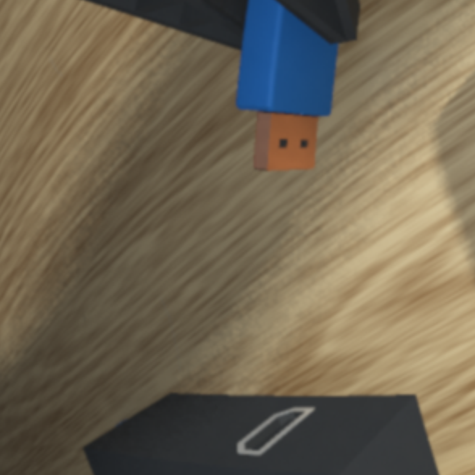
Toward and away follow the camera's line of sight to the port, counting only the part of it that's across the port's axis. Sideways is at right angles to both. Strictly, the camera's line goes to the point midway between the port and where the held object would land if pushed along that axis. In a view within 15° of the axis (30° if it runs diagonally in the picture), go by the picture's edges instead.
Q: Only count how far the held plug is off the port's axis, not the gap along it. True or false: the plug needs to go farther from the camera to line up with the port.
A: False
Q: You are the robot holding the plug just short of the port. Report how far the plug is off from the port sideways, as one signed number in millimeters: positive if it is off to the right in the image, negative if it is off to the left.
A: +12.1 mm
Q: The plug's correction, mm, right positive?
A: -12.1 mm
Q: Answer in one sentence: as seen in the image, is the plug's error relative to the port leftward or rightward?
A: Its error is rightward.
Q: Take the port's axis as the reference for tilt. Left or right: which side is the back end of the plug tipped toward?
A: Right
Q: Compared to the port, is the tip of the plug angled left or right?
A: Left.
